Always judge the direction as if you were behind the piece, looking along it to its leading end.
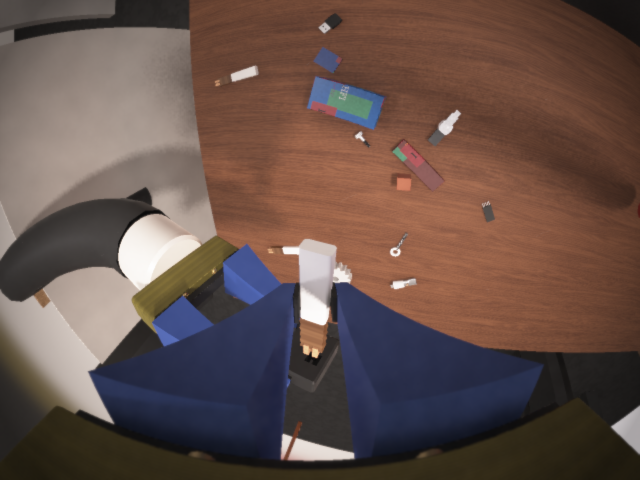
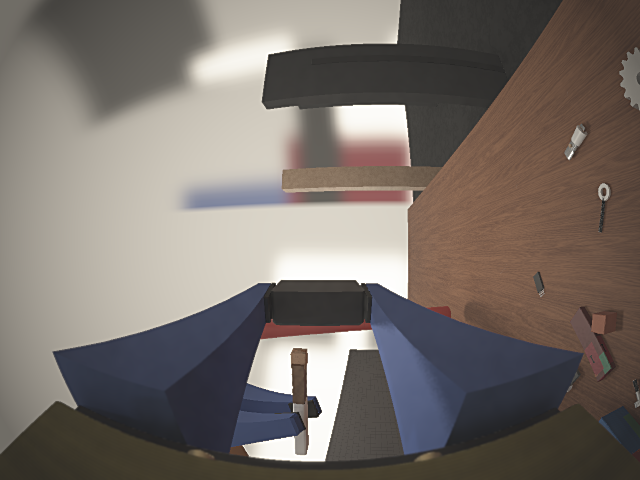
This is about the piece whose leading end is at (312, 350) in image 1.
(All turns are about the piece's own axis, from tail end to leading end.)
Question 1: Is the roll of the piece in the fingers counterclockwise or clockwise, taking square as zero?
clockwise
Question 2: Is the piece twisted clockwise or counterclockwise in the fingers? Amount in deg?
clockwise, 22 degrees
